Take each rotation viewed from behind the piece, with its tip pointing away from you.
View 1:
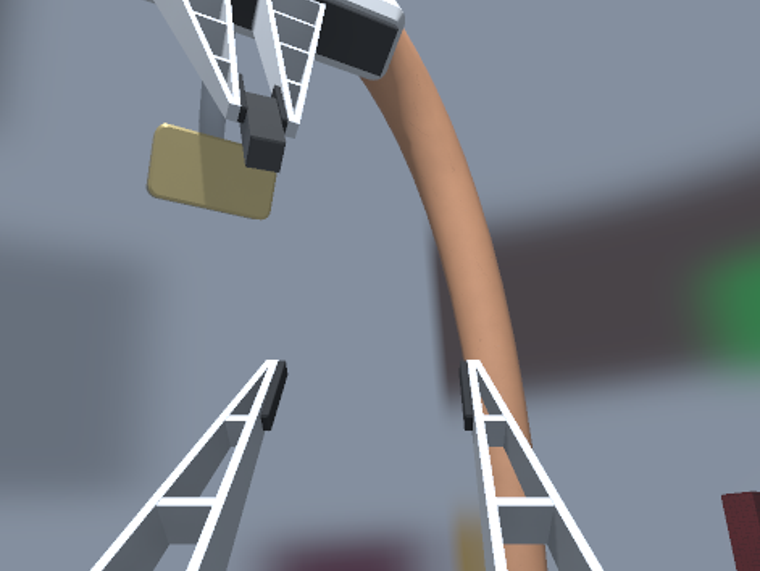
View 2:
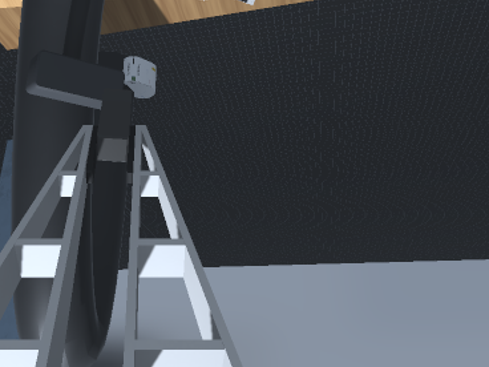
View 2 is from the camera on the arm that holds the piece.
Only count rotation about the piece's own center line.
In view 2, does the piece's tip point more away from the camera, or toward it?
away
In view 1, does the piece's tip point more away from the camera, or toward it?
toward
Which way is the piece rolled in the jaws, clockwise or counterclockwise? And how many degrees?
clockwise, 5°
